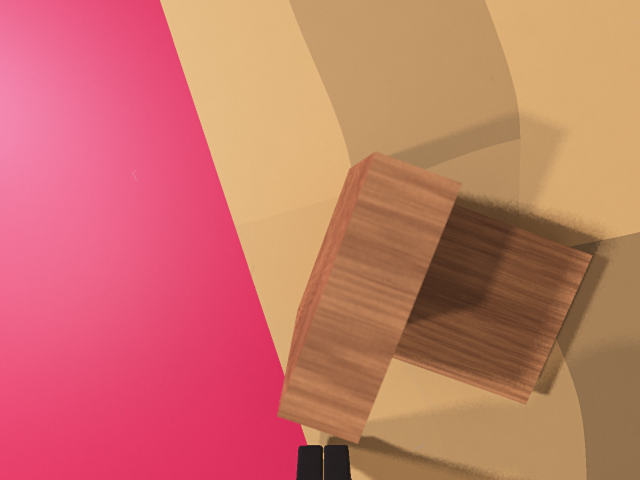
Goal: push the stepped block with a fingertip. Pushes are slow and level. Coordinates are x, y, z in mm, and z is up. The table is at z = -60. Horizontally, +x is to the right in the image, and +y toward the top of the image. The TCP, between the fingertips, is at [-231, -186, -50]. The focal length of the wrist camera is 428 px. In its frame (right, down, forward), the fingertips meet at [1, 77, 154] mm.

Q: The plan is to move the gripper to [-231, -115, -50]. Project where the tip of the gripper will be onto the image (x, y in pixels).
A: [324, 261]

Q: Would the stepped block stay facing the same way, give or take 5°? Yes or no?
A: No

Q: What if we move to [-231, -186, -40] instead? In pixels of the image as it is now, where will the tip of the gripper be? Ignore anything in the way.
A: [323, 472]
